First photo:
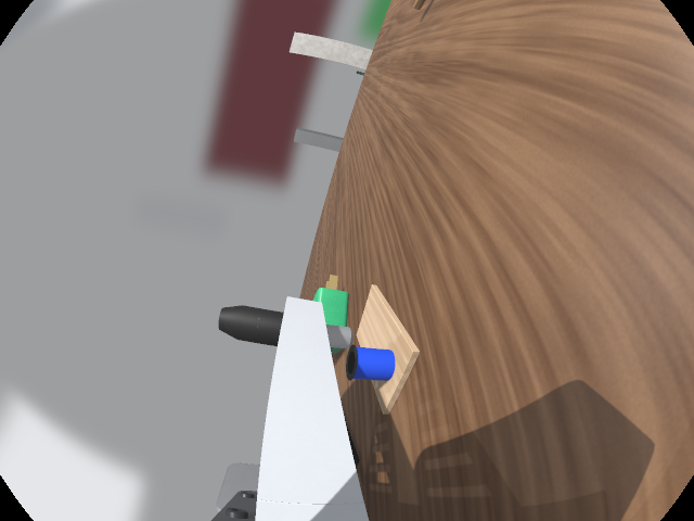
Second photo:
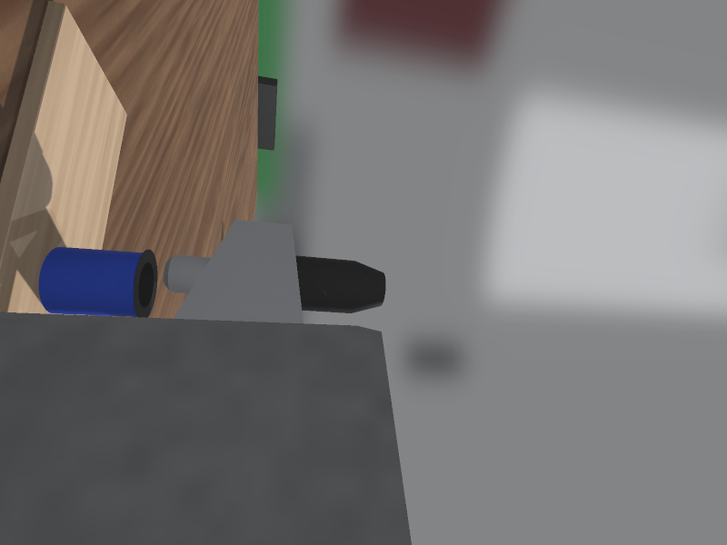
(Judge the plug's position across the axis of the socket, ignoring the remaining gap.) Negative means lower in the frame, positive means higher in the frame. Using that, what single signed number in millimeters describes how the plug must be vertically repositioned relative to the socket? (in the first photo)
-9.1 mm

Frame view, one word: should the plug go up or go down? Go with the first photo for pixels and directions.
down
